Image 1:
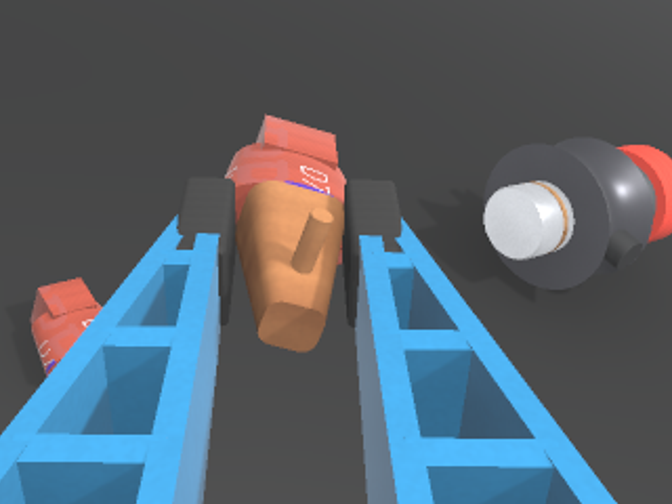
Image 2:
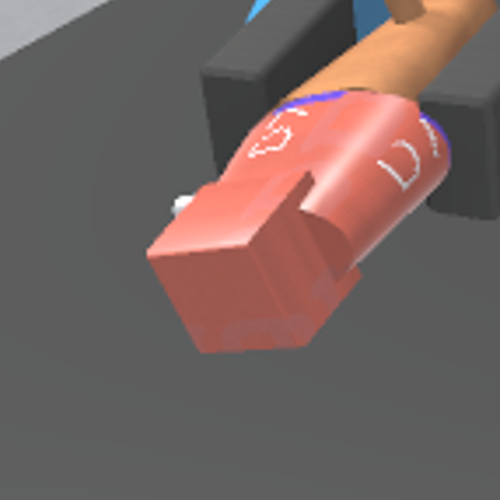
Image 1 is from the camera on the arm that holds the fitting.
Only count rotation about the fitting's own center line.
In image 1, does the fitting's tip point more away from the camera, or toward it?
Away
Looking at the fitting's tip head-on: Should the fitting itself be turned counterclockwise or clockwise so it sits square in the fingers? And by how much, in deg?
17 degrees clockwise
